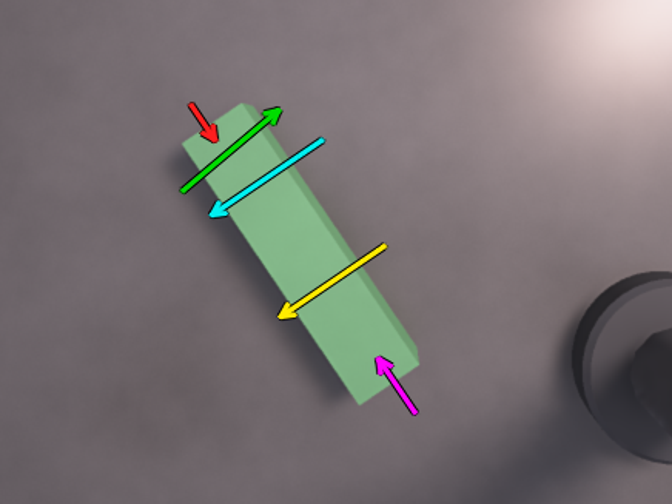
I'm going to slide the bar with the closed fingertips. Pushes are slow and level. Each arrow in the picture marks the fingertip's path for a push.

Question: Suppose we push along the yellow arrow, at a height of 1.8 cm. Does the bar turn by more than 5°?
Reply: Yes
